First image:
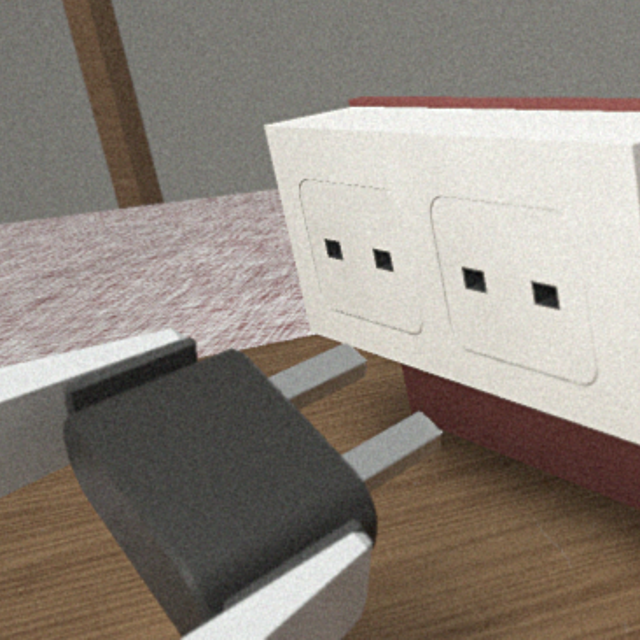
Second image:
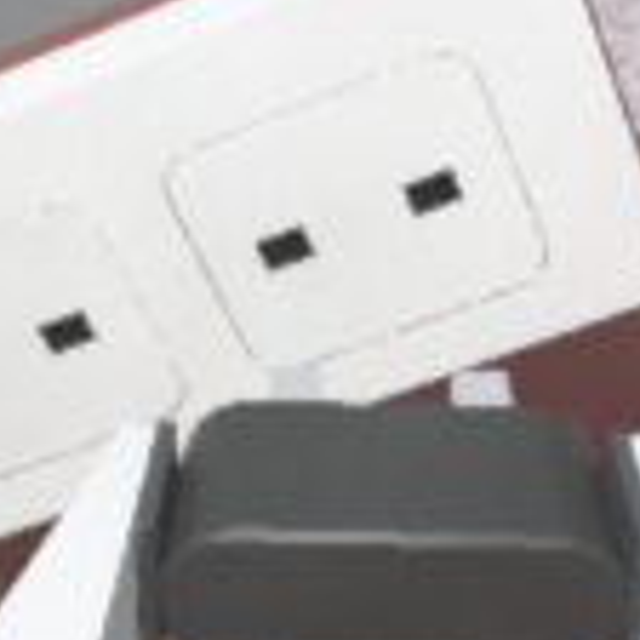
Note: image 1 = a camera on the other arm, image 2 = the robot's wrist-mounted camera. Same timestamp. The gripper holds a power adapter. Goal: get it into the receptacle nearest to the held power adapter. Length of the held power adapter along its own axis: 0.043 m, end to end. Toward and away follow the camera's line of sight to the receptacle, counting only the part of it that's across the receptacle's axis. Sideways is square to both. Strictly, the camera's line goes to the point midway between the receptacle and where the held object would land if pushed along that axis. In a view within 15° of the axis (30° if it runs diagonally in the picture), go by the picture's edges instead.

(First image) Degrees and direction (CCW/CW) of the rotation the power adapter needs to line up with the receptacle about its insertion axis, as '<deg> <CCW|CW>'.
24.5 CCW
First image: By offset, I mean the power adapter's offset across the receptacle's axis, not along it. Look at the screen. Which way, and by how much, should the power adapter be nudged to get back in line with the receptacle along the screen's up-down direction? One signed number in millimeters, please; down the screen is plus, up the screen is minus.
-8.1 mm
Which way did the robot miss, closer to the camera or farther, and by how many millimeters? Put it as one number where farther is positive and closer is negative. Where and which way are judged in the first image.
+3.8 mm
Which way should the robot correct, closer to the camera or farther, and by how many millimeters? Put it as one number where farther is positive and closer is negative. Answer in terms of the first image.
-3.8 mm
